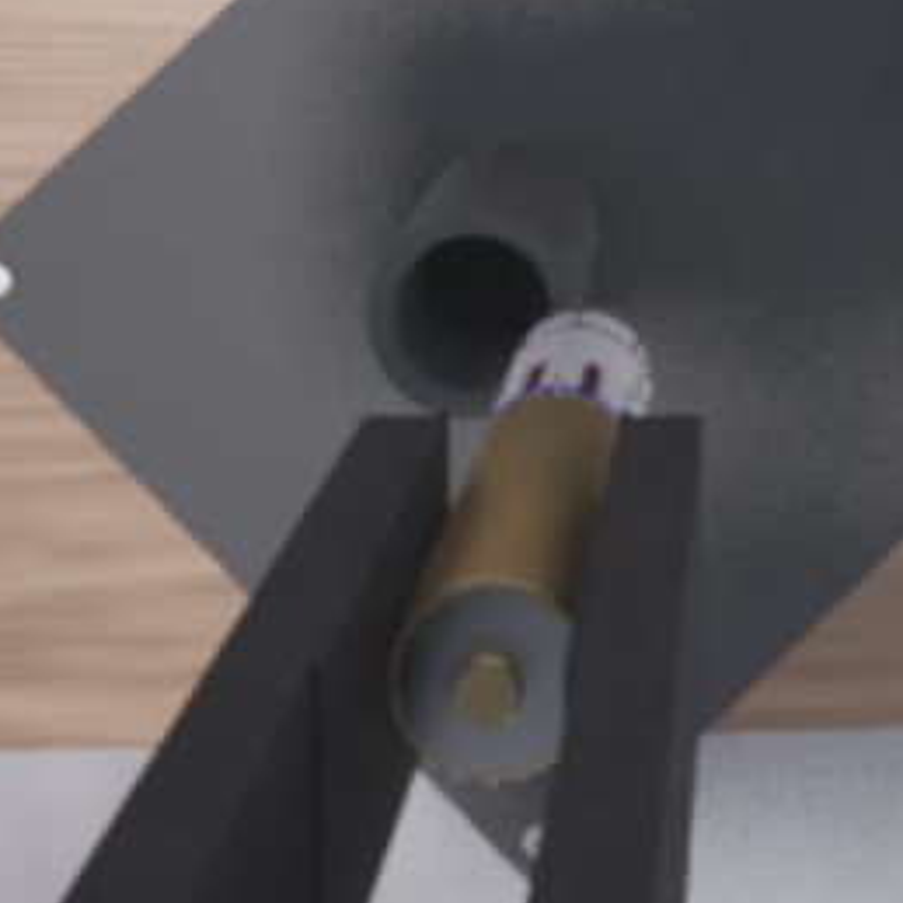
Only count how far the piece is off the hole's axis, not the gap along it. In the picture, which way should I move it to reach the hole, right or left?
left

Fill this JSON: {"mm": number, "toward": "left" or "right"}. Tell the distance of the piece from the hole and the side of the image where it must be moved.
{"mm": 13.2, "toward": "left"}

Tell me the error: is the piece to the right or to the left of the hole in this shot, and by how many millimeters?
To the right, 13.2 millimeters

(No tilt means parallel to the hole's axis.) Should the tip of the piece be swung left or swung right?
It should be swung left.

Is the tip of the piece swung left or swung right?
It's swung right.

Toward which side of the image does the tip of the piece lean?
Right
